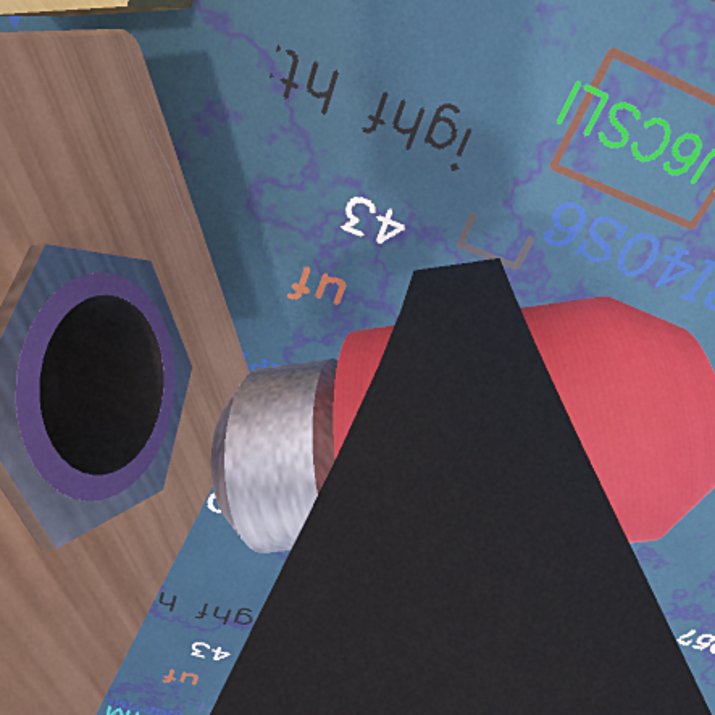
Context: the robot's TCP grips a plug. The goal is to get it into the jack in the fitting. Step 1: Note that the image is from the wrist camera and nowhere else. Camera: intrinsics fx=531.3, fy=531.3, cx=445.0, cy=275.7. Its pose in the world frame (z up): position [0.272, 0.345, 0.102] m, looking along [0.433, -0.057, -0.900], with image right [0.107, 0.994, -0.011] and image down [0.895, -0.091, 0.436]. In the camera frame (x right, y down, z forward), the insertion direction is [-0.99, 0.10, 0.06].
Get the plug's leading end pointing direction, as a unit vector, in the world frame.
[0.05, -1.00, 0.02]

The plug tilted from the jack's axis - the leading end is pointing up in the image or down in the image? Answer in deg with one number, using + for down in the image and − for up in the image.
2

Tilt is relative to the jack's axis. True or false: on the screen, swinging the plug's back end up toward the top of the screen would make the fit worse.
True

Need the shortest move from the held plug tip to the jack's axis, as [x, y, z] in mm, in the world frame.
[-9.2, -0.1, -3.5]

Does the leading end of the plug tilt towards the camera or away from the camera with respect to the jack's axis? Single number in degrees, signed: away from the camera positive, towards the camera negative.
1

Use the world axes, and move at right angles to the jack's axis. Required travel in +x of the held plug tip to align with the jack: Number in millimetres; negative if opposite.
-9

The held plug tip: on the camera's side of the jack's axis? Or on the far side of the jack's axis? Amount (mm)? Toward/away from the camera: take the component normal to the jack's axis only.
far side, 3 mm

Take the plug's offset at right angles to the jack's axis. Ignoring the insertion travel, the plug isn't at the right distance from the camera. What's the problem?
It's too far from the camera.

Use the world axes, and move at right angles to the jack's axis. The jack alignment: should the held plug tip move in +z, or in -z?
-z

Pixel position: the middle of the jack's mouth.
x=111, y=382

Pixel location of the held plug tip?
x=242, y=458

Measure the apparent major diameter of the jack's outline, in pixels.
180 px

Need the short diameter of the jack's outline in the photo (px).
124 px

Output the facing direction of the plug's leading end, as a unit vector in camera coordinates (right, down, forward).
[-0.99, 0.14, 0.06]

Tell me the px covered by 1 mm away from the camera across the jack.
6.3

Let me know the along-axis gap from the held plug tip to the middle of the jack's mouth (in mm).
13 mm

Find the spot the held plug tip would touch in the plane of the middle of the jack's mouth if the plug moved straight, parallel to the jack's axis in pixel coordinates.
x=125, y=468

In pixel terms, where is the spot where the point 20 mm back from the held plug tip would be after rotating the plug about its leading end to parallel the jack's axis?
x=423, y=444

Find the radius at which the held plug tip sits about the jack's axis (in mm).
10 mm
